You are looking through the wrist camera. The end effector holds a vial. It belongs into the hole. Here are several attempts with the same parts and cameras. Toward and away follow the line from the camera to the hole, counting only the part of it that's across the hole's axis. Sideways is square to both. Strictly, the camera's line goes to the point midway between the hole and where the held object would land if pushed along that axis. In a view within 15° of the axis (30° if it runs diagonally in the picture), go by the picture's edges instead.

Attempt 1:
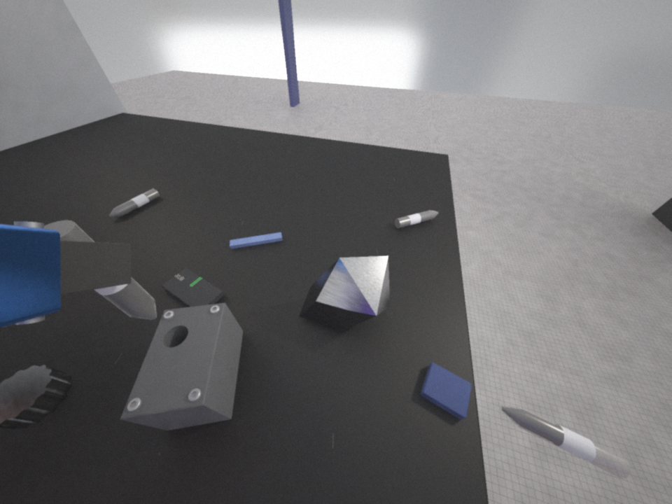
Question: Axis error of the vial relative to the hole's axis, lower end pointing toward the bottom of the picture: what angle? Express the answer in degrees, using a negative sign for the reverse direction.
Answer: 0
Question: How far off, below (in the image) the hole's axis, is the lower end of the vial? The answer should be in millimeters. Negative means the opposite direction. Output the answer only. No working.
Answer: 0
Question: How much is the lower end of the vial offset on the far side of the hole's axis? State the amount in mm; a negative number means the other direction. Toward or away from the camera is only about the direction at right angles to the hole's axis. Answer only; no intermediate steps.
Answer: 0
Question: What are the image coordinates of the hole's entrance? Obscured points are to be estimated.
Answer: (175, 336)

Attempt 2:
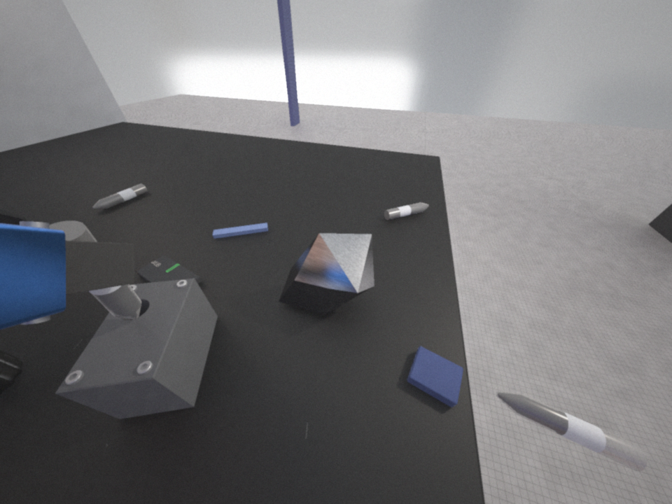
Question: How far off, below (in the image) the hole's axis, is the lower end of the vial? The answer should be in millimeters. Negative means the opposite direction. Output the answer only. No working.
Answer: +2
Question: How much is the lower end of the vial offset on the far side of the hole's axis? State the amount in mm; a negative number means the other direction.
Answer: -9
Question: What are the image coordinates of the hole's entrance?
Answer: (135, 309)

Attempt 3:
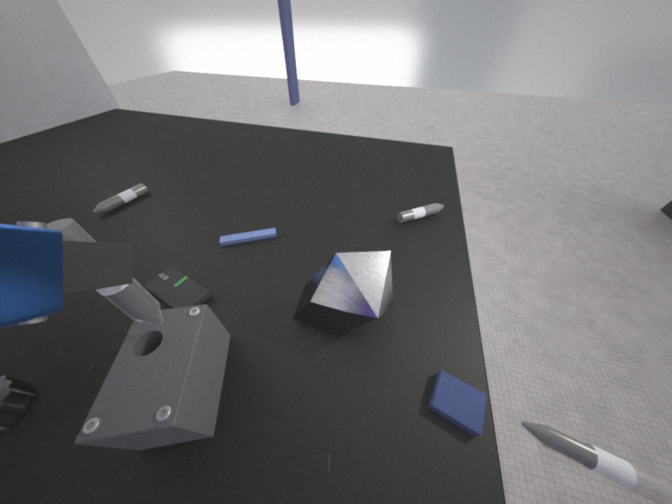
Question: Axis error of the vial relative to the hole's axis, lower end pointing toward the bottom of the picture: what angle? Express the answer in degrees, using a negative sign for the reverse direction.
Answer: +1
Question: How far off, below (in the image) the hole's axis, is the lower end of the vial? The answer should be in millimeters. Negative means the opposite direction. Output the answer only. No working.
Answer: -10
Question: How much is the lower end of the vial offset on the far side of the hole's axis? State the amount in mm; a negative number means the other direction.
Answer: -4
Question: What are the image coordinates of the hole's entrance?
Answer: (147, 342)

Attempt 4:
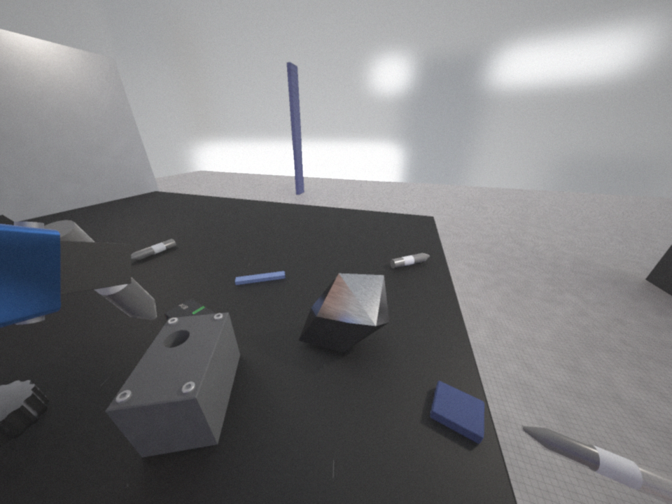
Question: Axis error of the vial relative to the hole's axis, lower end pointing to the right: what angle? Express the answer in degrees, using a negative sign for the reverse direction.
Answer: +13
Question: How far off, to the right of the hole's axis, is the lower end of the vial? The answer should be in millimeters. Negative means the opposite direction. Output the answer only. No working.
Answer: -6
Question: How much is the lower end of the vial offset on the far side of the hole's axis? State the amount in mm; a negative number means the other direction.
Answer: -6
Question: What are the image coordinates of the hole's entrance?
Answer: (176, 338)

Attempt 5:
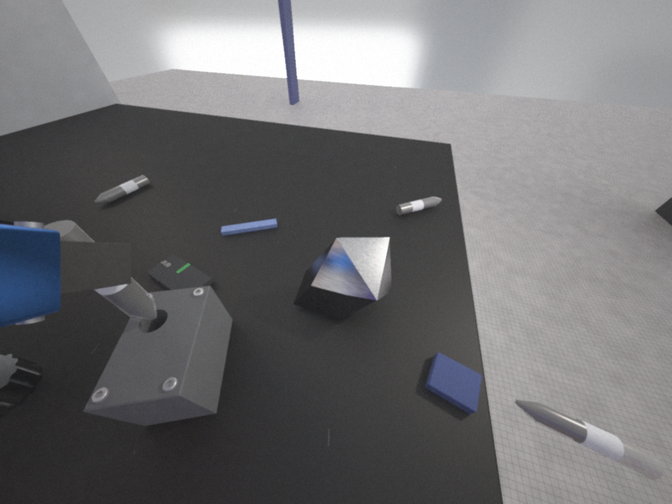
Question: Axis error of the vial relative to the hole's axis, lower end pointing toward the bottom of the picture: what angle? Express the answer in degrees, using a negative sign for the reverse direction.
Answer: 0
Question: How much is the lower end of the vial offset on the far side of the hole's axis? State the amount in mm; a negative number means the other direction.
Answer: -2
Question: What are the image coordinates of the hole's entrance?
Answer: (153, 320)

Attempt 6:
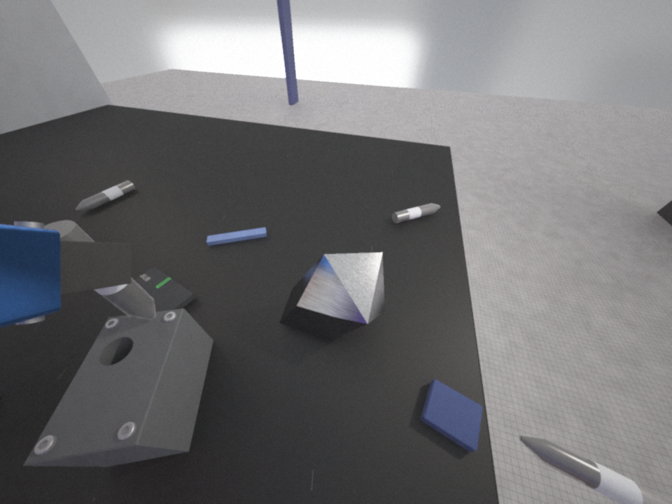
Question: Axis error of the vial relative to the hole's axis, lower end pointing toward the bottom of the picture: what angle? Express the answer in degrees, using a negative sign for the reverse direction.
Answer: 0
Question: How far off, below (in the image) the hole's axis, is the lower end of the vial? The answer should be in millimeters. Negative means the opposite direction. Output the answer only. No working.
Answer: -21
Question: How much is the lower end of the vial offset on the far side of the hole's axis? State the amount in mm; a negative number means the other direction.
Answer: -2
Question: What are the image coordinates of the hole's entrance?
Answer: (116, 350)

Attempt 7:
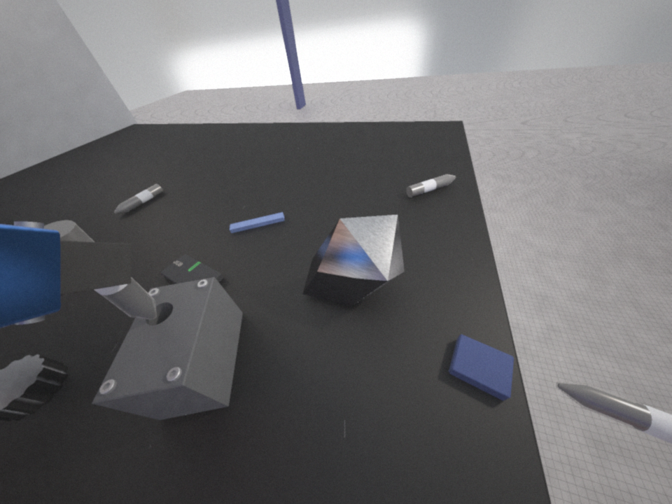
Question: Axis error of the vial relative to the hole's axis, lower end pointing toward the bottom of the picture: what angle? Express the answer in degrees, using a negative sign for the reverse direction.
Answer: +3
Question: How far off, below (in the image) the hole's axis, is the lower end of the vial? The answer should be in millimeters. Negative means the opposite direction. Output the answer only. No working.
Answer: +3
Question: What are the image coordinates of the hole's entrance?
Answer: (159, 313)

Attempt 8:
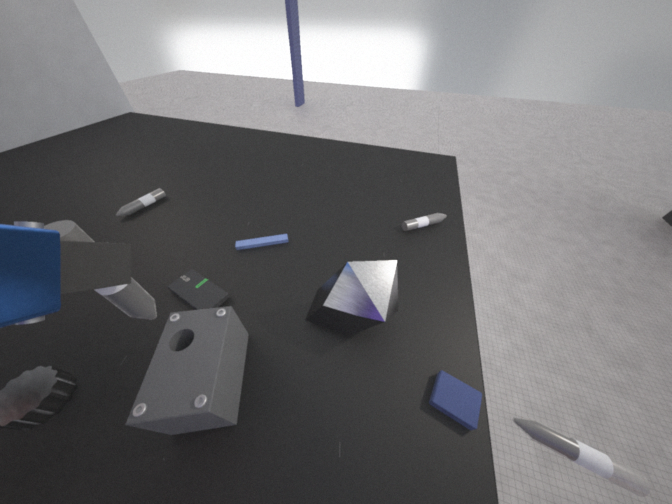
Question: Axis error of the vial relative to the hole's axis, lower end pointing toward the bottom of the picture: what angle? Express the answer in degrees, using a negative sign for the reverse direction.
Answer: 0
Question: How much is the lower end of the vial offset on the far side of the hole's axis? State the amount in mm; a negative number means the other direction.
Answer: +6
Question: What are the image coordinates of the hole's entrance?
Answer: (181, 339)
